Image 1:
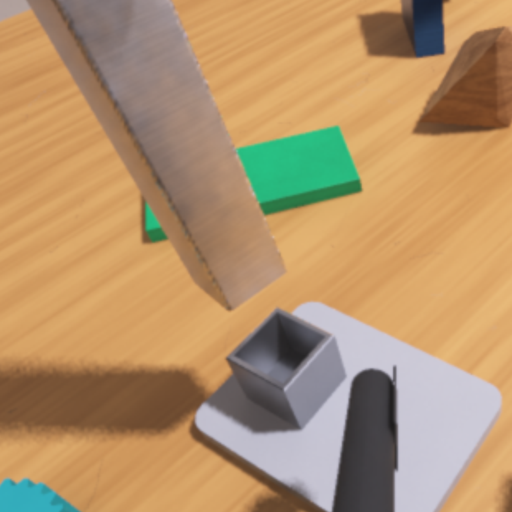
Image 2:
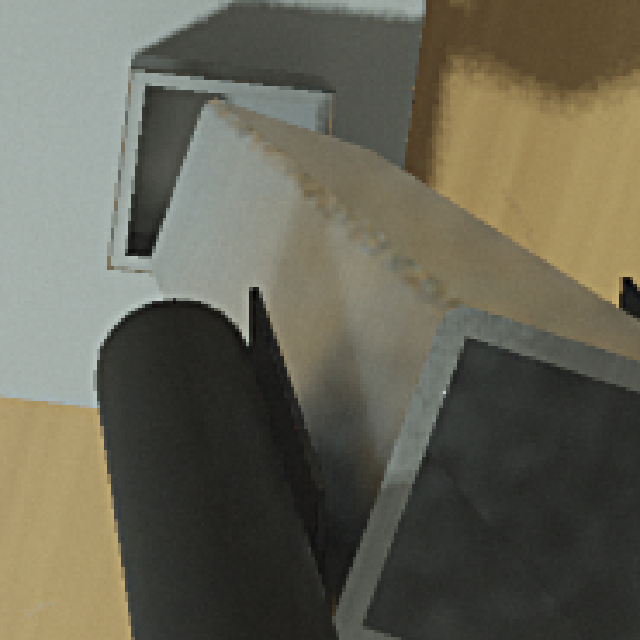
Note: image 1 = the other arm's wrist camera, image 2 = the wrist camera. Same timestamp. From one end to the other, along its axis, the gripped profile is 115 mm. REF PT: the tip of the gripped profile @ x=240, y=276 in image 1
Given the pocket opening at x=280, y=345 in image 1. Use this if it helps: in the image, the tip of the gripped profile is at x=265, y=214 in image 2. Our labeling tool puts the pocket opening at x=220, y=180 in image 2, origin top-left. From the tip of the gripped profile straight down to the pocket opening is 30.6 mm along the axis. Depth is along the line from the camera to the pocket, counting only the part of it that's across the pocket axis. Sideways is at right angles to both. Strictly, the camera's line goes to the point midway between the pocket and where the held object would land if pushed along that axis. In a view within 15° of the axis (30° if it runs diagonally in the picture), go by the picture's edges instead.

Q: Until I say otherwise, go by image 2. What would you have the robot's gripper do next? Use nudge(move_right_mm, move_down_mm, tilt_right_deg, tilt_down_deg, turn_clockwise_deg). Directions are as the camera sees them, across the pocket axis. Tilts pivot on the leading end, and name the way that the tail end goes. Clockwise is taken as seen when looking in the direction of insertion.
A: nudge(-4.0, 0.2, -5, -1, -12)
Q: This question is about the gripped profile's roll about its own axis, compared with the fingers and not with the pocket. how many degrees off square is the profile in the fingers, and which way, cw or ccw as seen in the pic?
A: 20° cw
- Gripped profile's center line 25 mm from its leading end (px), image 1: x=203, y=203
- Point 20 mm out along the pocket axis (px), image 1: x=262, y=304
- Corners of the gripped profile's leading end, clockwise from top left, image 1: x=192, y=281, x=250, y=243, x=289, y=270, x=229, y=312
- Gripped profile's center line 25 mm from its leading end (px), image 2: x=301, y=253
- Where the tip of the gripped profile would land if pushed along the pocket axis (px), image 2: x=253, y=179
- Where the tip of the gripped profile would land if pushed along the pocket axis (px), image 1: x=269, y=342
